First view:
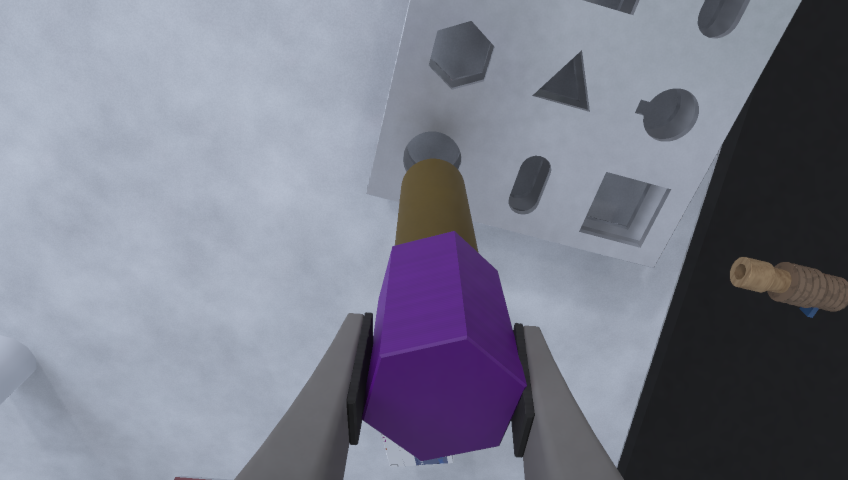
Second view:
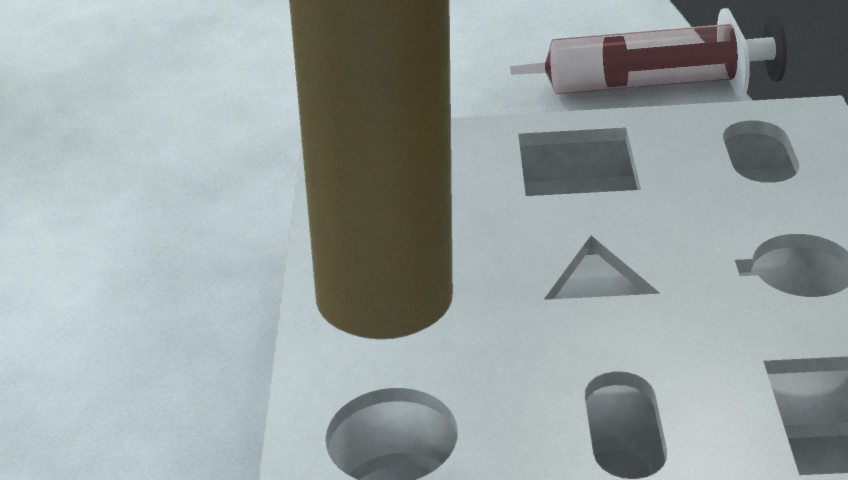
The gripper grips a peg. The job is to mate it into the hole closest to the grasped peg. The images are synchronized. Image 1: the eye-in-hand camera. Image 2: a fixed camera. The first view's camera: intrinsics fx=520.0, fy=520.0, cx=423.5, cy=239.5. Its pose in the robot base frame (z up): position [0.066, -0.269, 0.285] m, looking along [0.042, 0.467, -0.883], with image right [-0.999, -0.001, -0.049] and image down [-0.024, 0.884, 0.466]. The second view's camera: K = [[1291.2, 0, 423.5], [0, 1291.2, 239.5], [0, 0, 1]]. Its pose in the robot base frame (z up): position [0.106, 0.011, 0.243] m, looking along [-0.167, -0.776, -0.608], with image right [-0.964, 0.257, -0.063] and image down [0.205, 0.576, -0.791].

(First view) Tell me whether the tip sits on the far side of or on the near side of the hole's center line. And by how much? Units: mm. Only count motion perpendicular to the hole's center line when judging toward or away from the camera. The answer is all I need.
0.5 mm to the near side

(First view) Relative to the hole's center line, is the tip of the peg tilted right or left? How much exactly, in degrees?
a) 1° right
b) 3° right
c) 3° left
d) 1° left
c

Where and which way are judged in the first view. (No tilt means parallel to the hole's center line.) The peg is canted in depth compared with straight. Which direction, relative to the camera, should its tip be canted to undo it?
Toward the camera

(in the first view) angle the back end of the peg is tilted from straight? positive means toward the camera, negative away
+2°

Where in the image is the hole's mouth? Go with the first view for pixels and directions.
(432, 160)

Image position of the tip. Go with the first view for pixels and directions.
(433, 188)

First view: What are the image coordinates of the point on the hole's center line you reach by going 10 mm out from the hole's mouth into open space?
(431, 166)

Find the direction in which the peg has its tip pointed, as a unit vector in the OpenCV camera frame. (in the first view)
[0.00, -0.44, 0.90]

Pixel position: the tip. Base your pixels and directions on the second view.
(384, 300)

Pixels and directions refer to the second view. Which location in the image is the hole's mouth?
(391, 434)

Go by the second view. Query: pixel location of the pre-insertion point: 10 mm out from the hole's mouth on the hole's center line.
(387, 401)

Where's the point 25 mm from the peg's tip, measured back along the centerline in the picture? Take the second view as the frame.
(379, 196)

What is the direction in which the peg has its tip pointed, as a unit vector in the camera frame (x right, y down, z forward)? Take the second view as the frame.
[0.02, 0.81, 0.58]

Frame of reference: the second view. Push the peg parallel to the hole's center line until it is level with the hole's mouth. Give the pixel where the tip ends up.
(398, 431)

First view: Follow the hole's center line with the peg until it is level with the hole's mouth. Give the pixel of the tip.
(435, 159)
